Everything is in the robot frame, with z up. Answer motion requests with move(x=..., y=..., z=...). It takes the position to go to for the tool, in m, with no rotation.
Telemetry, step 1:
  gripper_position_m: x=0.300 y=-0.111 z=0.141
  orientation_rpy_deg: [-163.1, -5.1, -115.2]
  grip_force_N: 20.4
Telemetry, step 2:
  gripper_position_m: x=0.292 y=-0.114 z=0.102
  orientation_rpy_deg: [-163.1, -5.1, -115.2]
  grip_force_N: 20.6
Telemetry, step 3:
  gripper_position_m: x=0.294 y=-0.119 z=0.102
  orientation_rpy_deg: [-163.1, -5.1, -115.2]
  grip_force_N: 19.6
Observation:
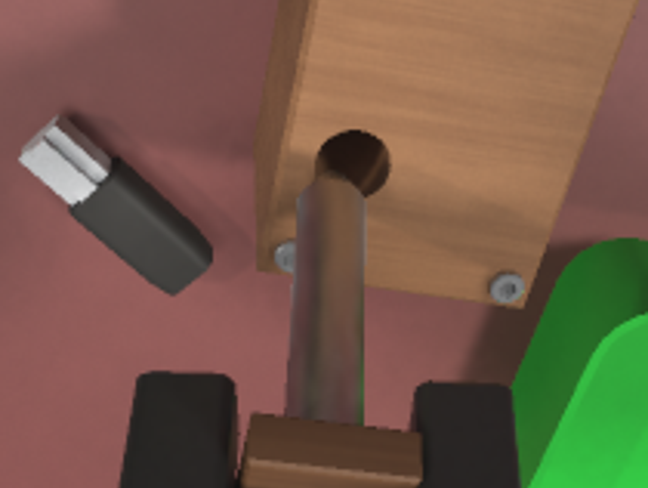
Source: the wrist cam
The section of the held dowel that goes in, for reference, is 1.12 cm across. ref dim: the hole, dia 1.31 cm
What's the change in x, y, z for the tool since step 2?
x=0.002 y=-0.005 z=0.000
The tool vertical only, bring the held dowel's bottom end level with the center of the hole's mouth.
move(x=0.294, y=-0.119, z=0.100)
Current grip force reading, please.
19.6 N
